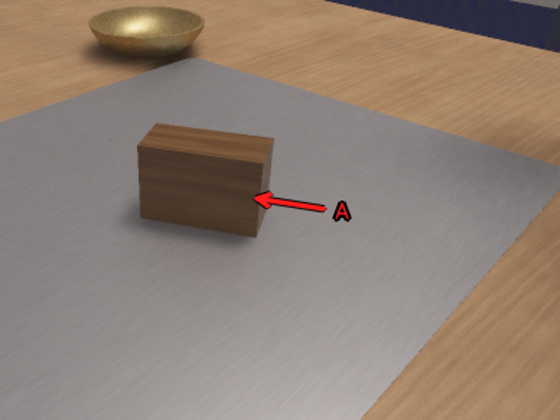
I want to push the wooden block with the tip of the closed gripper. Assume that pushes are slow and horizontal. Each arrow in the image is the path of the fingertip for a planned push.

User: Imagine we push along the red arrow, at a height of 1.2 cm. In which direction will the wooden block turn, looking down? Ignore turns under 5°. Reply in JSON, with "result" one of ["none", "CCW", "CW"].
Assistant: {"result": "none"}
